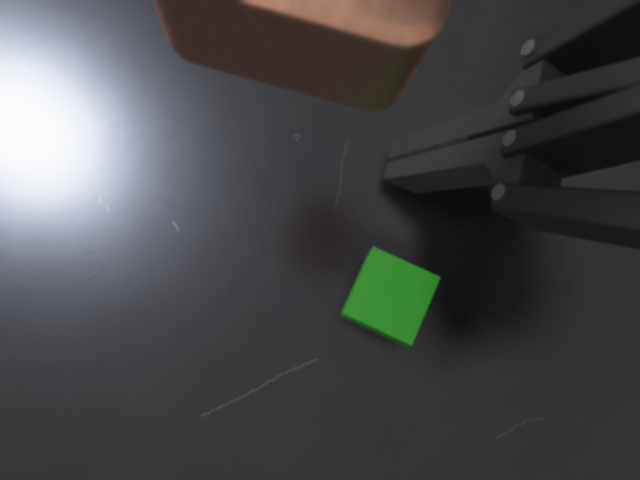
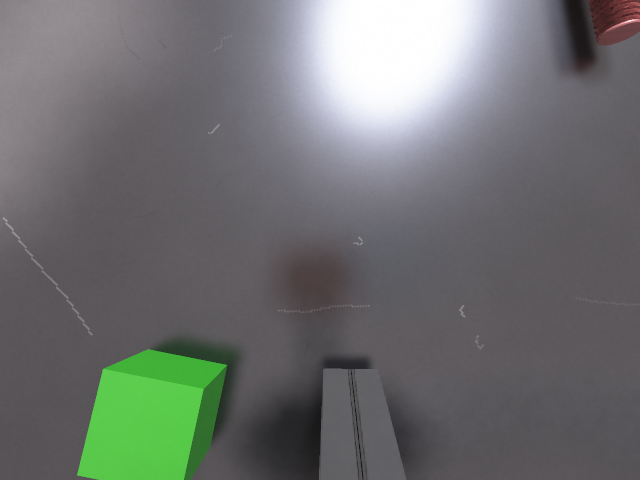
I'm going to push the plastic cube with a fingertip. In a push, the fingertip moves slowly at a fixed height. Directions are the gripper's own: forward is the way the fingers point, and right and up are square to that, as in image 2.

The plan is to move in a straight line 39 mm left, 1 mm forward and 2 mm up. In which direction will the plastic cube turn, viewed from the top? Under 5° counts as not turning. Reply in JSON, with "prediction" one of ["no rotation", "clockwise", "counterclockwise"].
{"prediction": "counterclockwise"}

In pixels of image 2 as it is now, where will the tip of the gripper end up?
(209, 378)
